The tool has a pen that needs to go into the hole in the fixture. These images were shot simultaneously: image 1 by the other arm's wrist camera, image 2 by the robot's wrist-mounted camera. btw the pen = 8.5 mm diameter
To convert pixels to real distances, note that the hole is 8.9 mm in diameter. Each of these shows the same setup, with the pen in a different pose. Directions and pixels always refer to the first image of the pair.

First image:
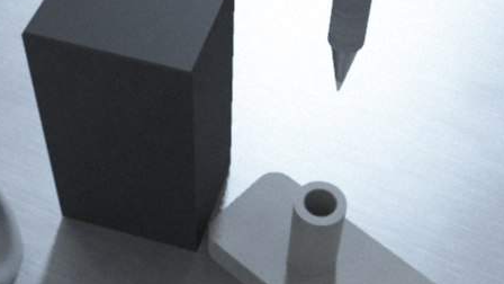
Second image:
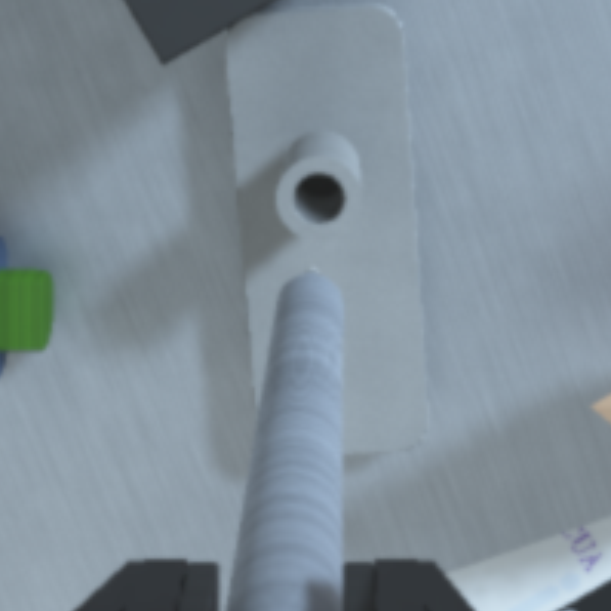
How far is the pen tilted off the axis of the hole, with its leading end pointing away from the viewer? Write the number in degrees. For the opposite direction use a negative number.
0
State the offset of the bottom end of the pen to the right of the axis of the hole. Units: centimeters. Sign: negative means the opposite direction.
0.00
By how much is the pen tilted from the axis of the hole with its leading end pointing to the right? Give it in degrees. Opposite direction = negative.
0

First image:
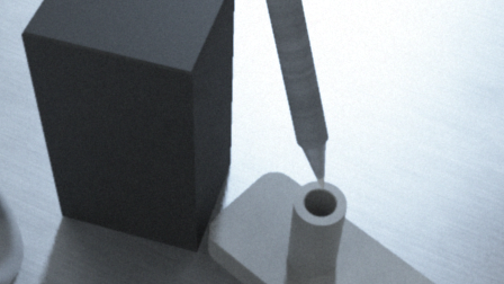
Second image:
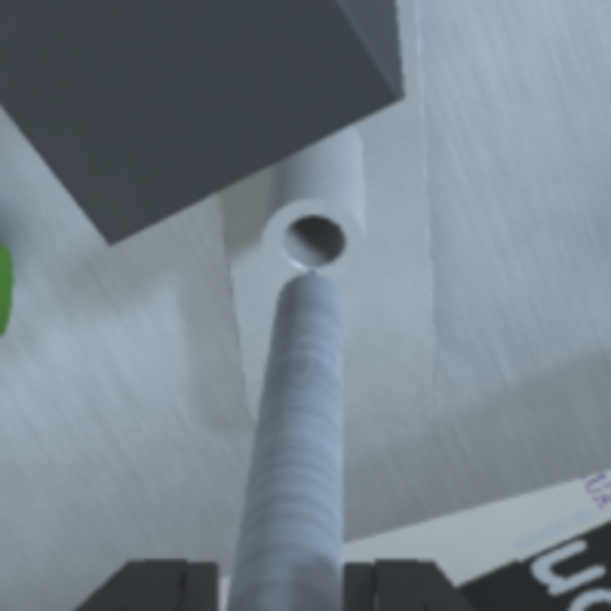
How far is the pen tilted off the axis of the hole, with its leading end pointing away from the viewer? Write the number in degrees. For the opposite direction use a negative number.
-11
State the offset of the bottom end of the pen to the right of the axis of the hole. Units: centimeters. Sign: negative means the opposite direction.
0.00
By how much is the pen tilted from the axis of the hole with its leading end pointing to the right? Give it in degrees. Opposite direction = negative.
15

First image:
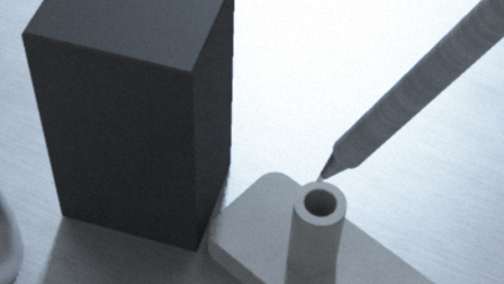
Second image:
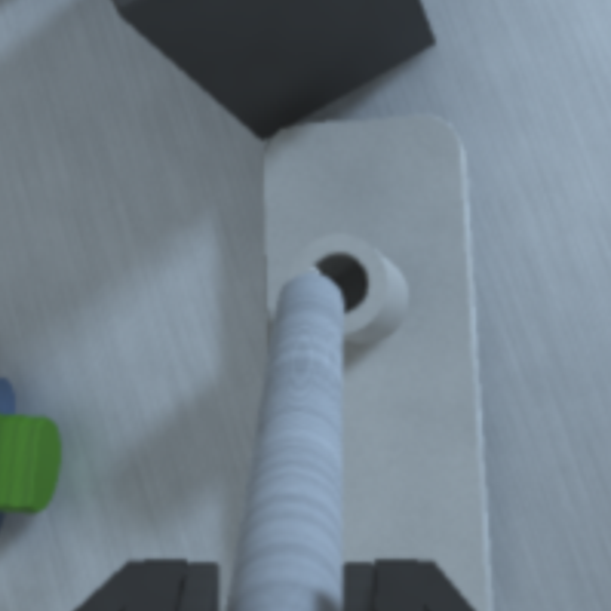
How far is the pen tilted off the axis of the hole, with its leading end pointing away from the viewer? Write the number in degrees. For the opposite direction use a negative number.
5
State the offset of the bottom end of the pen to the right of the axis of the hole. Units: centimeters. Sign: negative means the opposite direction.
-0.17
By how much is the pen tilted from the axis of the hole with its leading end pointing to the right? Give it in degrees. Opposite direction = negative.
-22

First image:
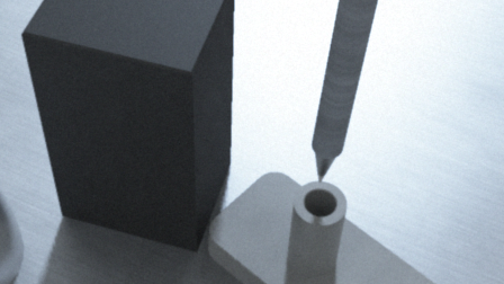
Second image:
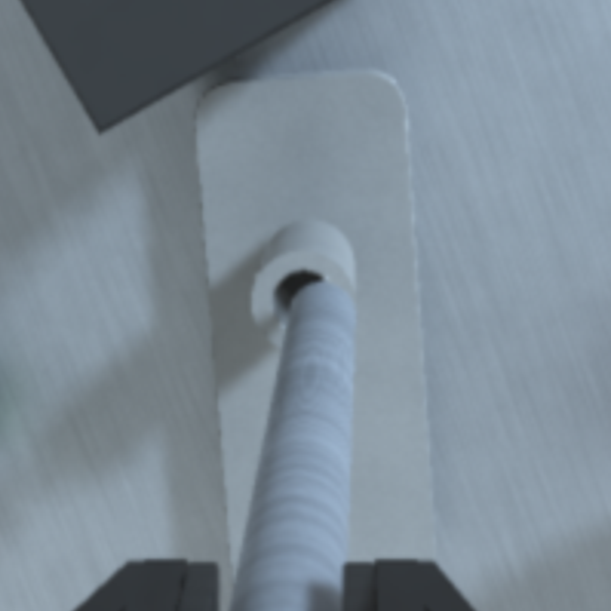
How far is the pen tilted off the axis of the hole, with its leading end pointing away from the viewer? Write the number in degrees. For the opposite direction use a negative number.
2
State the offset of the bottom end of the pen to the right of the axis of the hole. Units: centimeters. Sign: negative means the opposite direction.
-0.10
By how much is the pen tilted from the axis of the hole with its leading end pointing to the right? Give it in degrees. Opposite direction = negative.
-2

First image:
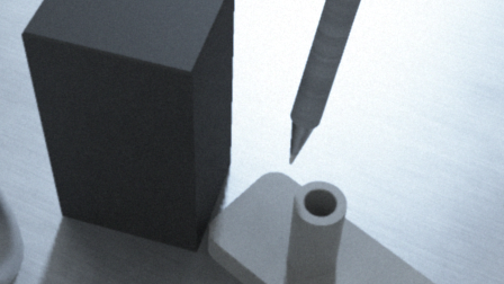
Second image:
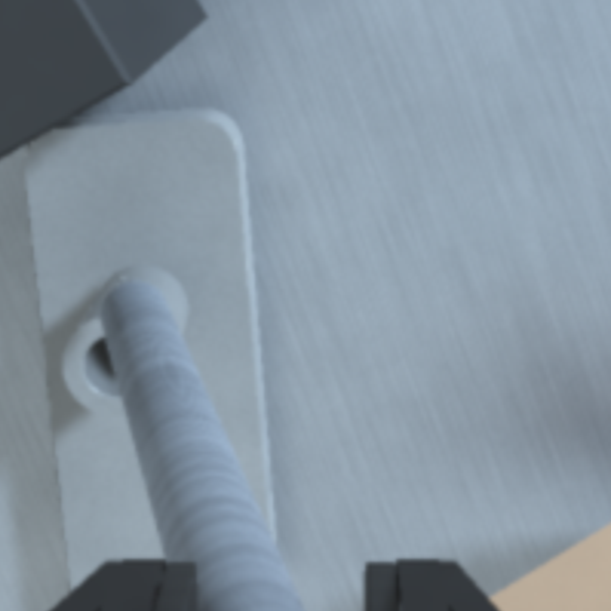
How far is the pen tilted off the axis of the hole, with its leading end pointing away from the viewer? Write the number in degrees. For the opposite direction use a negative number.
-11
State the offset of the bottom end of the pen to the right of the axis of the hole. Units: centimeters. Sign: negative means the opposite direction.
-0.96
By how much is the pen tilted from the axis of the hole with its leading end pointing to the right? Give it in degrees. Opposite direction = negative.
-8
